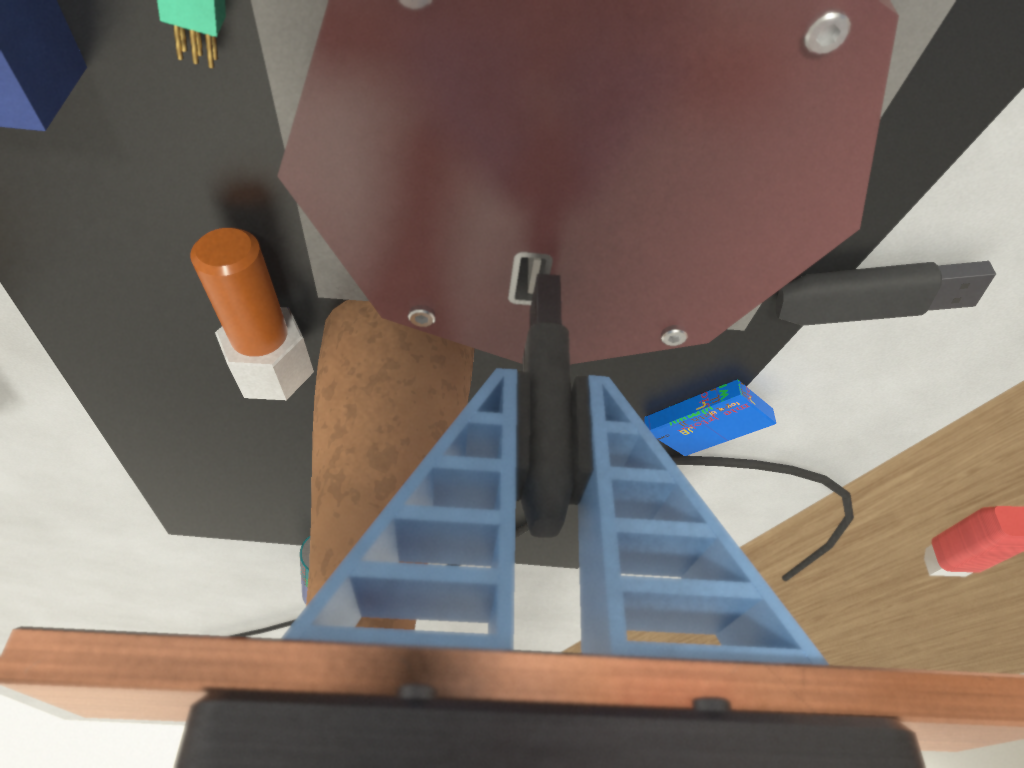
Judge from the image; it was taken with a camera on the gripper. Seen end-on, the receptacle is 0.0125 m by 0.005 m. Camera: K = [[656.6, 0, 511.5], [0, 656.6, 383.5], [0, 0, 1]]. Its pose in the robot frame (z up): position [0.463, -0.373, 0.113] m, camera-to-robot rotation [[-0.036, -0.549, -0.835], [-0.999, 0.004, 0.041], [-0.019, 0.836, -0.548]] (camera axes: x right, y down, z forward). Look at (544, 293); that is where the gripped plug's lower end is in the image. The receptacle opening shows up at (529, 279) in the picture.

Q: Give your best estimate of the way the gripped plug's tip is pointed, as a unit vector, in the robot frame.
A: [0.05, 0.00, -1.00]
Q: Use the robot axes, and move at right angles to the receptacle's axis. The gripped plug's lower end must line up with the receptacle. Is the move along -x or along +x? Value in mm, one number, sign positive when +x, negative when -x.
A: 0.6
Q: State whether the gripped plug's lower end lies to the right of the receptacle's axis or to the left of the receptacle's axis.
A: Right
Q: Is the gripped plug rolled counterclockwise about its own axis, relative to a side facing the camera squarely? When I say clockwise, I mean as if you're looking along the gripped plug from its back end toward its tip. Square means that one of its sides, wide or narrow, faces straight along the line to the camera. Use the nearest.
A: No
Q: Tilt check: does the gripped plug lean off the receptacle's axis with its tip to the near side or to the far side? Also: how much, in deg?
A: 3° to the near side
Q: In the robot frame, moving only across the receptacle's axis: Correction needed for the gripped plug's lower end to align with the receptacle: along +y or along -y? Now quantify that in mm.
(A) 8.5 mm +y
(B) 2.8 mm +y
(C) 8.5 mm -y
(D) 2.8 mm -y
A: B
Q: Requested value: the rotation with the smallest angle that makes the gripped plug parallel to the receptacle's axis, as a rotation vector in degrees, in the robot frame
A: [0, 3, 0]
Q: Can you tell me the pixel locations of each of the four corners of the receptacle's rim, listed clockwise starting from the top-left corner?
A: (520, 256), (546, 258), (538, 301), (514, 299)
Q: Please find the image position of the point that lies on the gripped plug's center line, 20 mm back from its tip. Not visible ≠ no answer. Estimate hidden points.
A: (545, 381)
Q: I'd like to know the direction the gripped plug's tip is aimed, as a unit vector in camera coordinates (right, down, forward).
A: [0.02, -0.86, 0.51]
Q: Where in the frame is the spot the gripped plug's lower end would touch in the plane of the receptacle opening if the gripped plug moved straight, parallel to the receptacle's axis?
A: (544, 281)
